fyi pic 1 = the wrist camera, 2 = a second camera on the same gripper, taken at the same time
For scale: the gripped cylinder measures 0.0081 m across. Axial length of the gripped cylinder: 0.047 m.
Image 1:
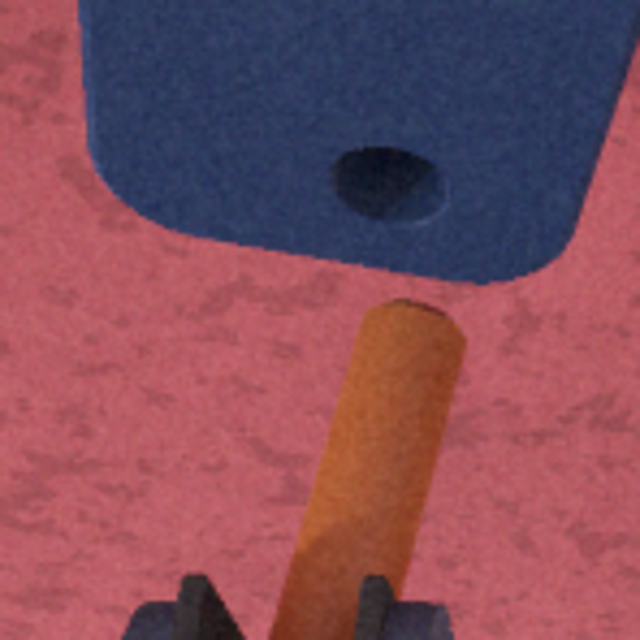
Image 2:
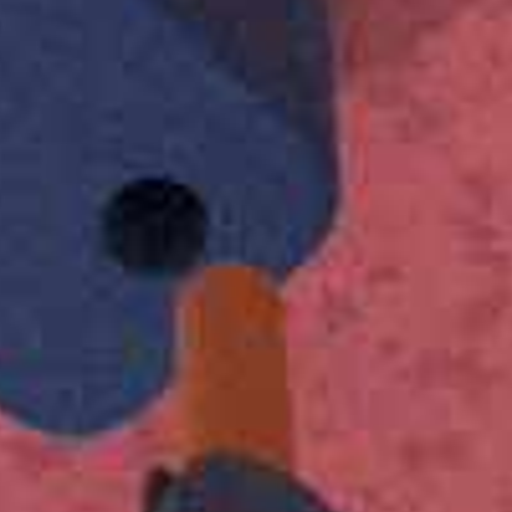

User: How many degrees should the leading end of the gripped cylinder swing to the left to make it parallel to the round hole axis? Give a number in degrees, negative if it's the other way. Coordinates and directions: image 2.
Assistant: -5

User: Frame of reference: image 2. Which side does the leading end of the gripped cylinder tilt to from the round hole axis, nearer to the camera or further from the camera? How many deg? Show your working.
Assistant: Leading end at (228, 291)
10 mm back along its center line: (233, 396)
If it were straight, that would be at (224, 371)
The difference has a component of 26.4 px further from the camera
At about 12.35 px/mm, that's 26.4 / 12.35 = 2.1 mm
Its tail end leans asin(2.1 / 10) = 12° that way, so its leading end points nearer to the camera
Answer: 12° nearer
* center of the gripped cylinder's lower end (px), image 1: (418, 317)
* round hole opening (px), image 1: (388, 189)
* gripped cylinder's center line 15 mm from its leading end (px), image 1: (368, 498)
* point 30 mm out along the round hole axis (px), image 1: (337, 533)
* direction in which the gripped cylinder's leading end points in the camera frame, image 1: [0.17, -0.90, 0.40]
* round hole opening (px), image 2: (156, 227)
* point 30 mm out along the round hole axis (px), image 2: (126, 473)
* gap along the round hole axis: 8.1 mm
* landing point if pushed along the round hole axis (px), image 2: (231, 235)
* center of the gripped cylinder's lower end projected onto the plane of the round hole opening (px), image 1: (429, 236)
